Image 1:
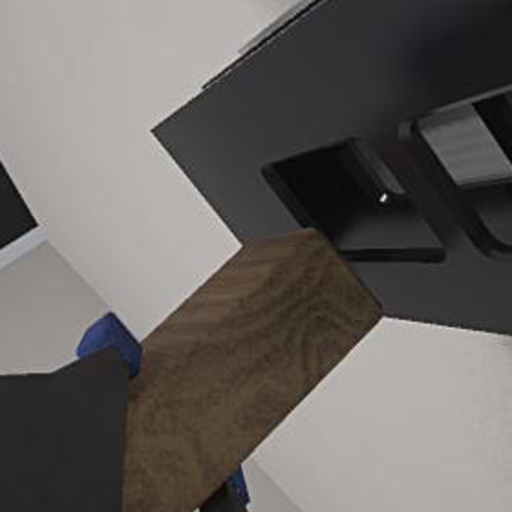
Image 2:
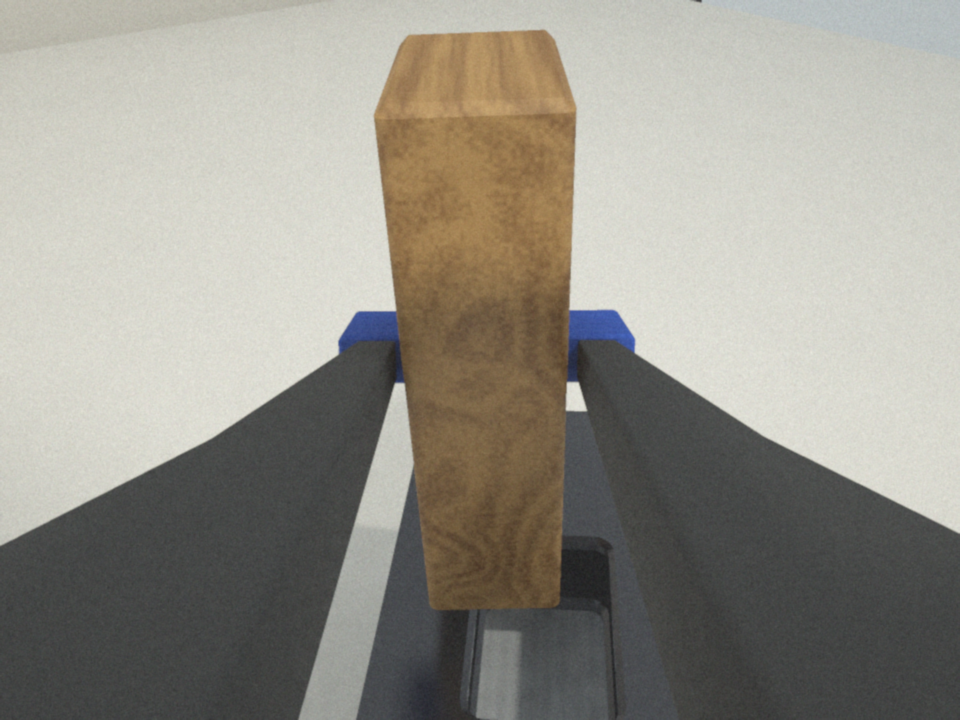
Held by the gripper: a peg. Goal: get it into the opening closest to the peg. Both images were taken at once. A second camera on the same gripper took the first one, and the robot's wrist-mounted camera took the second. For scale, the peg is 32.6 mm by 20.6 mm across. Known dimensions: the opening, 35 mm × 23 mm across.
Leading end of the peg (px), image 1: (311, 271)
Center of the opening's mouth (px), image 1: (341, 209)
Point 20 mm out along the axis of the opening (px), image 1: (263, 284)
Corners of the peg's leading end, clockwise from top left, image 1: (254, 242), (319, 228), (384, 307), (306, 305)
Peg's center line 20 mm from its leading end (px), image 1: (240, 341)
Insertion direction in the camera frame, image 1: [0.72, -0.66, 0.19]
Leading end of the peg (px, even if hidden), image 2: (493, 535)
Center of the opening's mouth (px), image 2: (543, 618)
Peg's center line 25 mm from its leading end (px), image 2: (489, 425)
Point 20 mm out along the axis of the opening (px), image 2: (545, 536)
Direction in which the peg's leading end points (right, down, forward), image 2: [0.04, 0.82, 0.57]
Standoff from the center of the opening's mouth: 7 mm
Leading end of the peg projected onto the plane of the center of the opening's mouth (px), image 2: (494, 561)
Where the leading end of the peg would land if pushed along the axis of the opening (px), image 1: (335, 248)

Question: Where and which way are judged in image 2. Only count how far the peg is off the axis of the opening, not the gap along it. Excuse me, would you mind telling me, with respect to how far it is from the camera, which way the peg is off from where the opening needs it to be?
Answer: Too far from the camera

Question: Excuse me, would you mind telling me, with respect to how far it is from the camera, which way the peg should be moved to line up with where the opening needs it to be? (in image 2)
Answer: Nearer the camera

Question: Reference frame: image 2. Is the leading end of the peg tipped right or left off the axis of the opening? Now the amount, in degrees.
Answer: 0°

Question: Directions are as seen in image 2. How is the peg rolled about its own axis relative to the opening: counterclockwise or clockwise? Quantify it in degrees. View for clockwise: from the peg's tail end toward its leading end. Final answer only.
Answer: 5° counterclockwise

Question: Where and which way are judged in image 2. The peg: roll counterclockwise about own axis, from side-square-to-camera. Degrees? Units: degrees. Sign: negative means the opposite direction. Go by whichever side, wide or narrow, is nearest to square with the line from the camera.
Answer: -1

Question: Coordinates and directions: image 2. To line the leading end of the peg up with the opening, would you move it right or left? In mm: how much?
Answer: 8 mm right

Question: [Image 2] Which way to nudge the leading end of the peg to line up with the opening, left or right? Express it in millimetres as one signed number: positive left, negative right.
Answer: -8

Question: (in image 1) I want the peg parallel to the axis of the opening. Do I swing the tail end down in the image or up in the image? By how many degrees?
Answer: 0°
